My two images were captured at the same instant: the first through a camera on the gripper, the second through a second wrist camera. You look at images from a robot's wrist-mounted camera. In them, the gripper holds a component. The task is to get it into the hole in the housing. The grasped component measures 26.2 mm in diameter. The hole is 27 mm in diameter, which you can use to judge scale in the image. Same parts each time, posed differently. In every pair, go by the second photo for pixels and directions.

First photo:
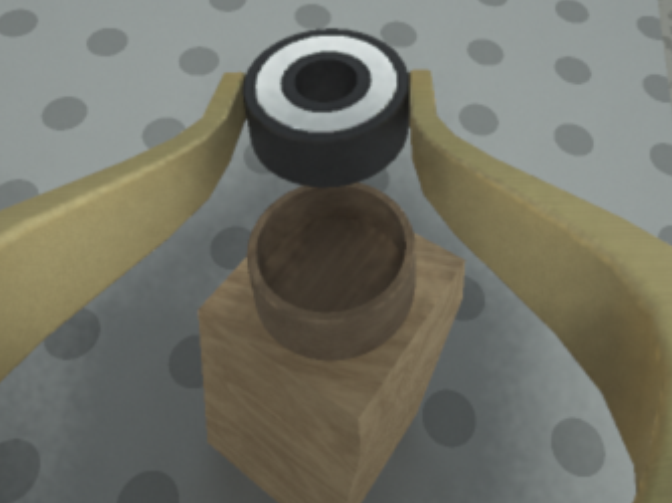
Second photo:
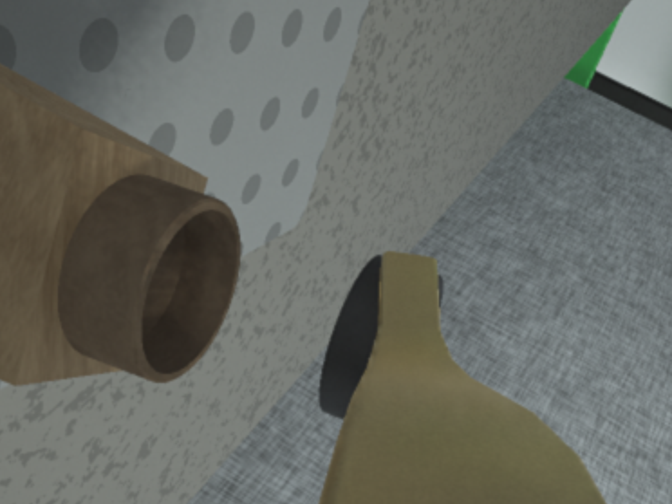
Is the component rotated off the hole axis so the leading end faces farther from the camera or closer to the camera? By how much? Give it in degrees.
0 degrees
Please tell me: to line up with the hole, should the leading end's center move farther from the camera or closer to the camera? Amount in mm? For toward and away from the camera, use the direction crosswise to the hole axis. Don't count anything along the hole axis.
4 mm closer
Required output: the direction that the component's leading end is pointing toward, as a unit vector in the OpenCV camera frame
[-0.93, -0.34, 0.15]
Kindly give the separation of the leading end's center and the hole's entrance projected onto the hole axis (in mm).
26

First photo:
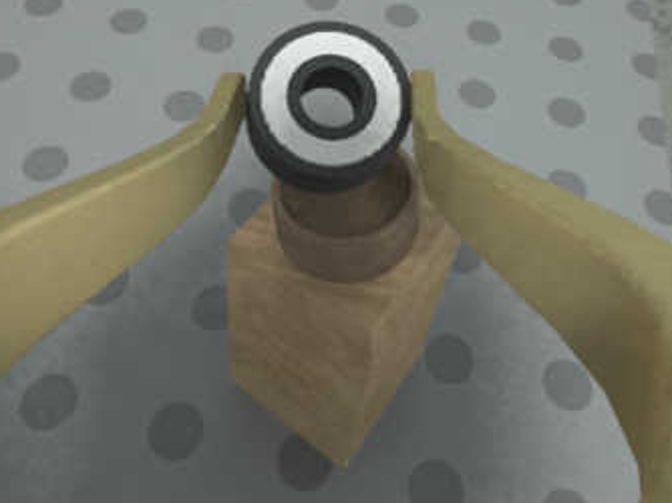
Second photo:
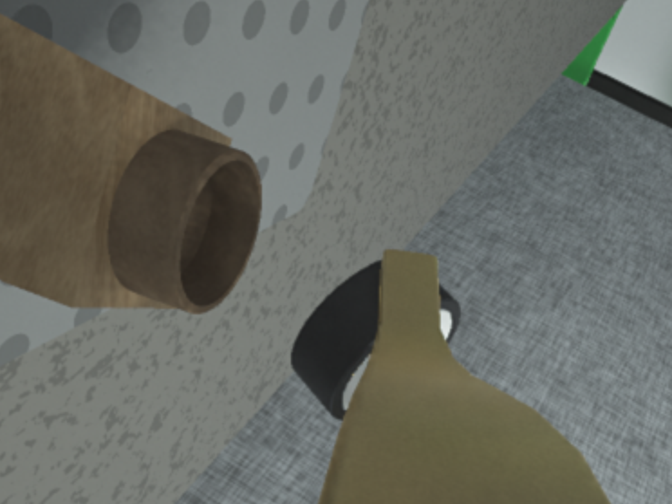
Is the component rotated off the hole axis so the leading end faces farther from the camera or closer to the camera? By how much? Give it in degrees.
14 degrees farther
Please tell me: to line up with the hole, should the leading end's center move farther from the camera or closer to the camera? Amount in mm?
10 mm farther
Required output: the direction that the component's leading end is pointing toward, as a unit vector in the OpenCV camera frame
[-0.64, -0.70, 0.32]
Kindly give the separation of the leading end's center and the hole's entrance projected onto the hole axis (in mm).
31

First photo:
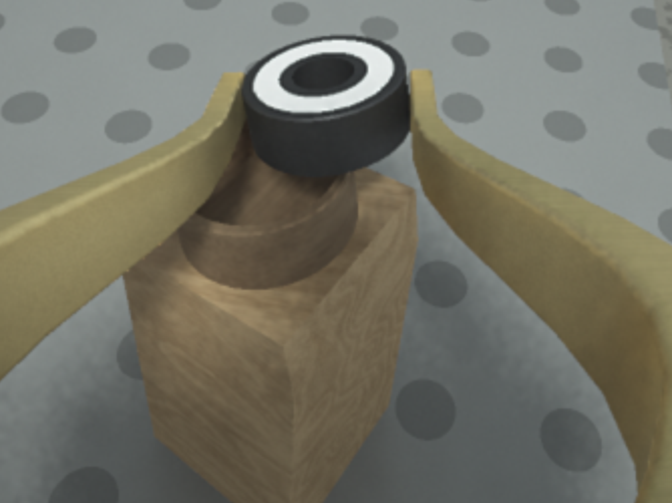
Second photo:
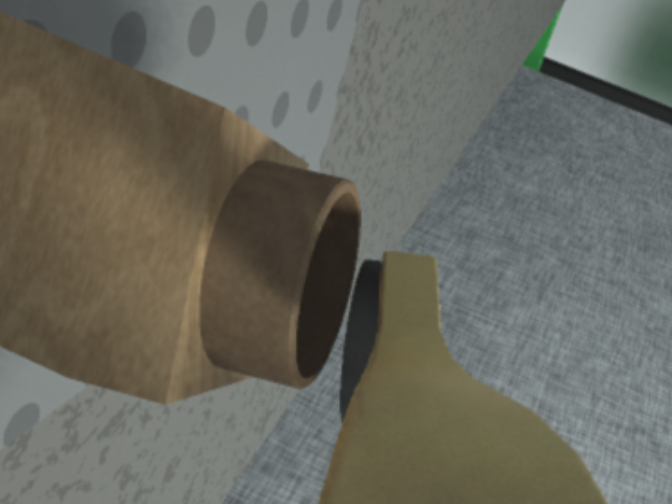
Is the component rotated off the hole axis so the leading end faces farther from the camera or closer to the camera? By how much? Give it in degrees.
4 degrees closer
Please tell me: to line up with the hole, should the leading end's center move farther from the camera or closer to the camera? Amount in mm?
10 mm closer
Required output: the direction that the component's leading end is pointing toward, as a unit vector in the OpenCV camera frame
[-0.99, -0.13, 0.05]
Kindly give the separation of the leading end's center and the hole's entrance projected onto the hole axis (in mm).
4

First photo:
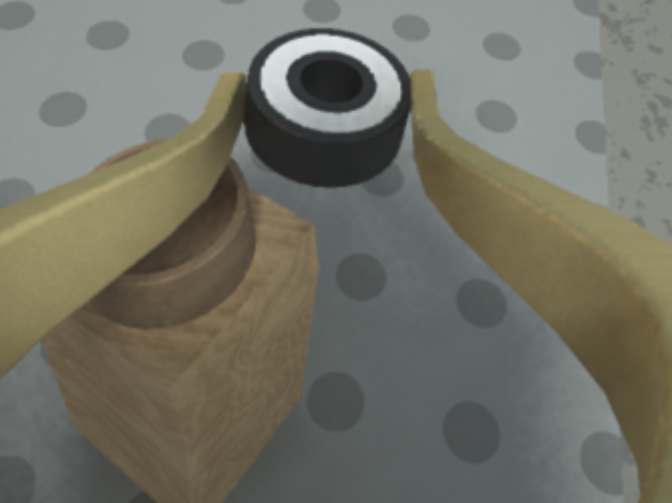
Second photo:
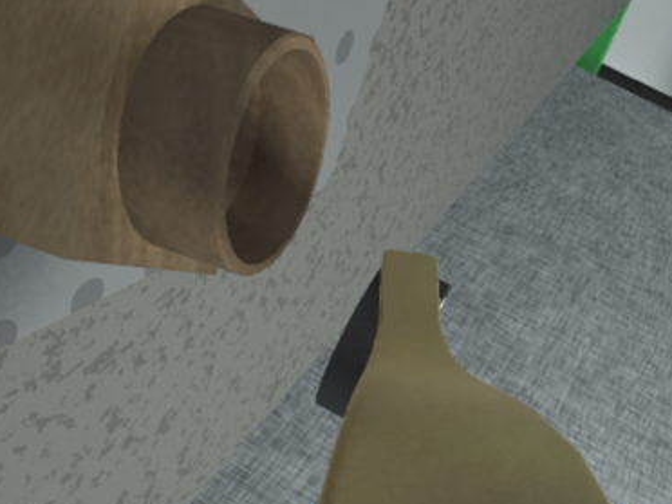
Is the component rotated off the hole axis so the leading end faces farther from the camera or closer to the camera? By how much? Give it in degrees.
6 degrees closer
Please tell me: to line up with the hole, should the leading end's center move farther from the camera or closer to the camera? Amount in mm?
22 mm closer
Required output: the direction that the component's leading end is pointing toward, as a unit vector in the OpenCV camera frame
[-0.89, -0.46, 0.02]
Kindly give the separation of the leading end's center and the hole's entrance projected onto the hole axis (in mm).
11

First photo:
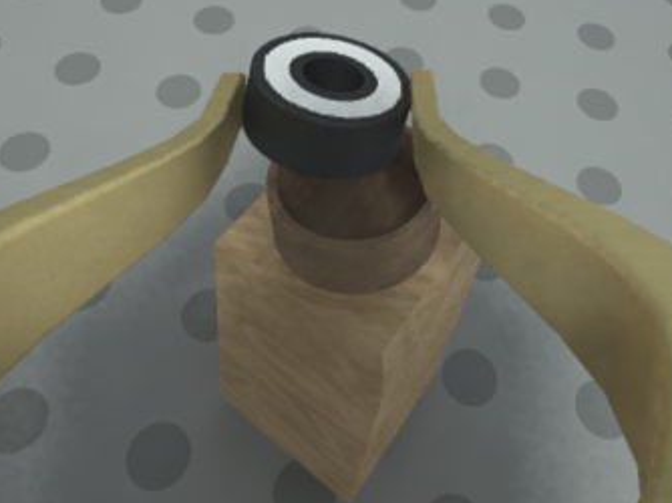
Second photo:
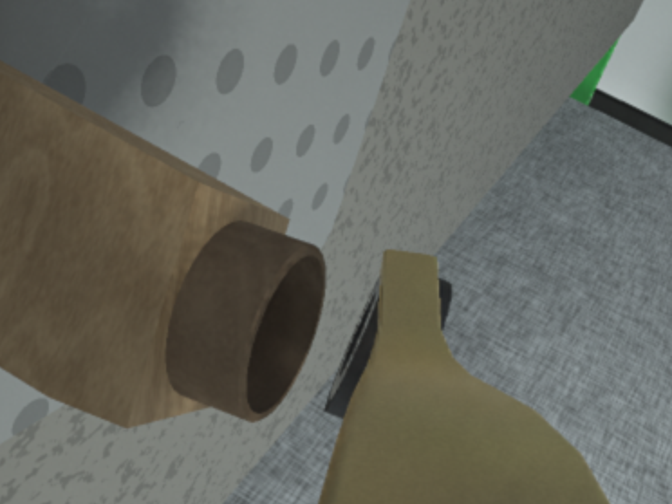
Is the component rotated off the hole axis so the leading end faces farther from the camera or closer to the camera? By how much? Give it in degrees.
17 degrees closer
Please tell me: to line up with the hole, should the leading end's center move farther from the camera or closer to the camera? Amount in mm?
3 mm farther
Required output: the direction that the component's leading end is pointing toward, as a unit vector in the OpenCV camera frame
[-0.91, -0.39, -0.15]
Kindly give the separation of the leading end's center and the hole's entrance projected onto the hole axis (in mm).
12
